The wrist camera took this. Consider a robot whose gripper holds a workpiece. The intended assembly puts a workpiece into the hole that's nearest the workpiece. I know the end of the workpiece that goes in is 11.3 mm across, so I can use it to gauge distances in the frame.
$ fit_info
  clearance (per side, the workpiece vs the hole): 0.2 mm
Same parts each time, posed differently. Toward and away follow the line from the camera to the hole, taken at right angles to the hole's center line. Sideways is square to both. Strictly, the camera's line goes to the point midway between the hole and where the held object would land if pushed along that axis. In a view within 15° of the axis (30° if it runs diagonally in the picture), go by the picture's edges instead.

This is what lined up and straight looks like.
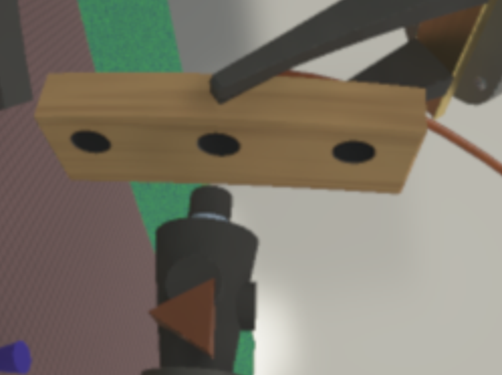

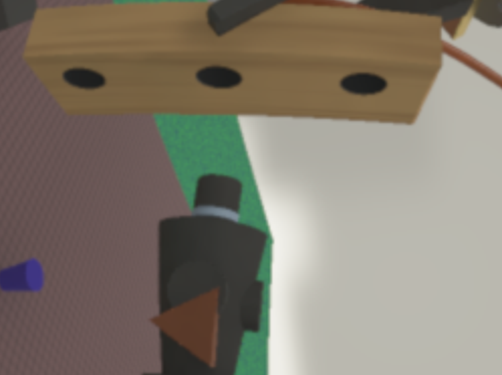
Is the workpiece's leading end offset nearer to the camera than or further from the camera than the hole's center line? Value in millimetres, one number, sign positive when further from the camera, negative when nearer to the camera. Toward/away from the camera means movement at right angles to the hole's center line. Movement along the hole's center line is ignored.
2.4
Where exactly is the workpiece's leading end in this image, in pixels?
[220, 181]
